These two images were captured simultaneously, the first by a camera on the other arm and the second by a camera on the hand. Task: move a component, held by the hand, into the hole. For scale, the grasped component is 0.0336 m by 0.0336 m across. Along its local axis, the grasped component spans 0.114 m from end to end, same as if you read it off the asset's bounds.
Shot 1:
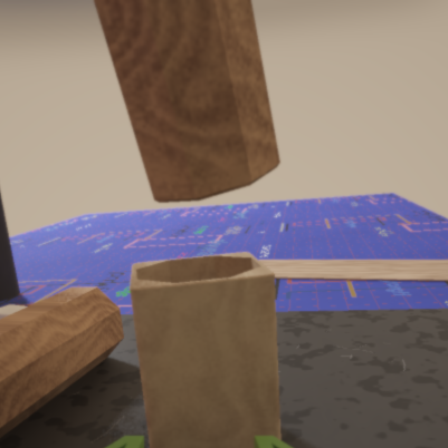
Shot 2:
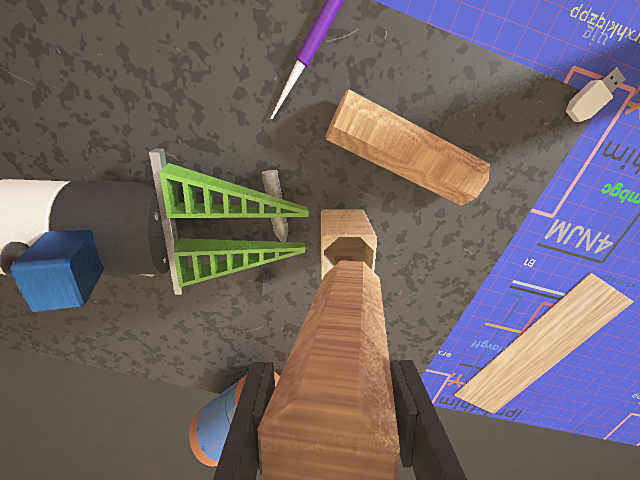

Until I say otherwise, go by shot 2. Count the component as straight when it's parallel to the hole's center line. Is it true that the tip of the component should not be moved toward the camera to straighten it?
No

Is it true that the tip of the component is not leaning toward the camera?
Yes

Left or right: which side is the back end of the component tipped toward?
Left

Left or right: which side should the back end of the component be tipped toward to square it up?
Right

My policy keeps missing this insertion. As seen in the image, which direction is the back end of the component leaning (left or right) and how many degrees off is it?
Left, 7.0 degrees

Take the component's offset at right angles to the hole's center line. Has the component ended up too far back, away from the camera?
Yes

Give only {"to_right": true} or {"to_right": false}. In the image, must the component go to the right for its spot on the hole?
{"to_right": true}

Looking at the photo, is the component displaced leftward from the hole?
Yes

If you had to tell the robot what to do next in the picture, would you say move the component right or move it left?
I'd say move it right.
